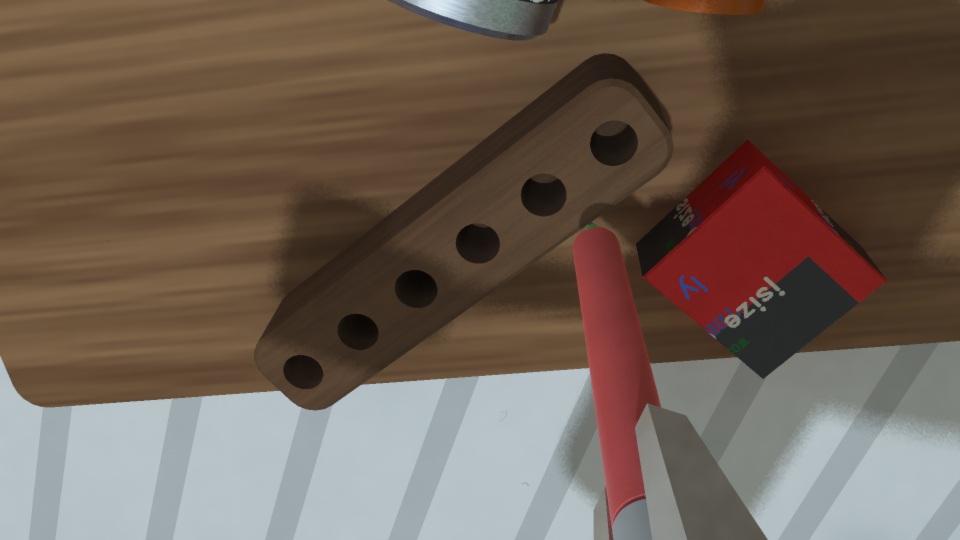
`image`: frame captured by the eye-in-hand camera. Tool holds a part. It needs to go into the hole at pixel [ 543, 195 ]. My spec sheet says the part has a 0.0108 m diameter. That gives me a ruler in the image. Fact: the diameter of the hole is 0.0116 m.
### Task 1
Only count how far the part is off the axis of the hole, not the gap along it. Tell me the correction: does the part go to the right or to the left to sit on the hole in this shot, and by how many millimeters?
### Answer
To the left, 11 millimeters
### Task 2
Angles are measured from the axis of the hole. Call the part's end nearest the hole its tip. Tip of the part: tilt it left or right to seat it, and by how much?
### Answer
Right by 2.1°
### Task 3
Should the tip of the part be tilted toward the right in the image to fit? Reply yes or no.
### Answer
yes
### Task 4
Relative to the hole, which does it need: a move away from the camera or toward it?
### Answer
toward
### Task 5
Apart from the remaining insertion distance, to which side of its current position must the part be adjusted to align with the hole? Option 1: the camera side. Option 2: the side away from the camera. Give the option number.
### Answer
1
